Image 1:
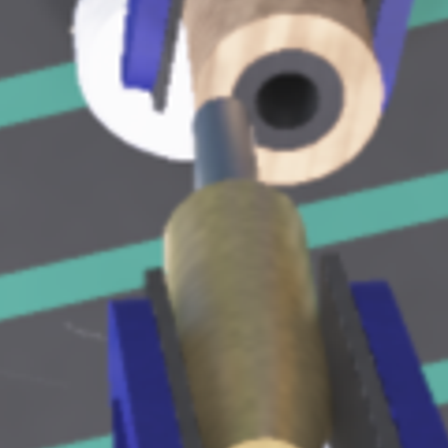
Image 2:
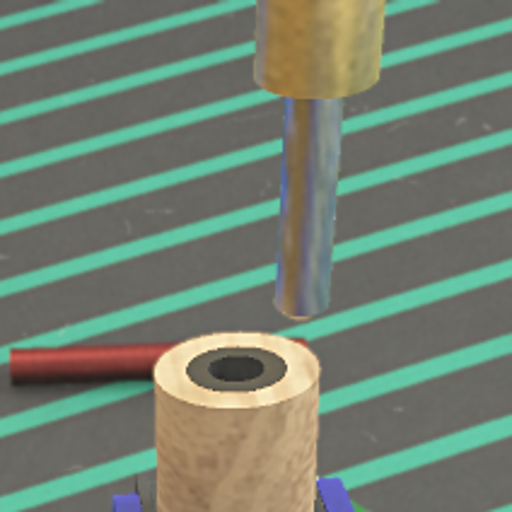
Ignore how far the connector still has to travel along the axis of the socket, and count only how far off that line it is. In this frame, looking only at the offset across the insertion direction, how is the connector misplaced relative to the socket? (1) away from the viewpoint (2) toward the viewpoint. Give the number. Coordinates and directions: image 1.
2

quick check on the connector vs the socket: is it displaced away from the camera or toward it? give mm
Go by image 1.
toward the camera, 1.7 mm

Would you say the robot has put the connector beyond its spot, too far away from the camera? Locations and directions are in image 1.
No

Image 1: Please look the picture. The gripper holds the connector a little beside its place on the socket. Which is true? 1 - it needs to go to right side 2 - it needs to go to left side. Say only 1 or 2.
1

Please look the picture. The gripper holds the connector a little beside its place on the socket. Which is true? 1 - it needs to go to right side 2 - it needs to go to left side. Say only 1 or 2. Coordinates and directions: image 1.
1

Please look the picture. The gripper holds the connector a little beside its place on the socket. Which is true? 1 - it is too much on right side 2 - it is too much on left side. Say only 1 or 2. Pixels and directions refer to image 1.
2

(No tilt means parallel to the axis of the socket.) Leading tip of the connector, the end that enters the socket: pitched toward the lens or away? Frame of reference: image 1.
Away

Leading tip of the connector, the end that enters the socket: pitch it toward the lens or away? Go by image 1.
Toward the lens

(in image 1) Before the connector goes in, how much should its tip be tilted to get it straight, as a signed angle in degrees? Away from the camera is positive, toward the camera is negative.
-3°
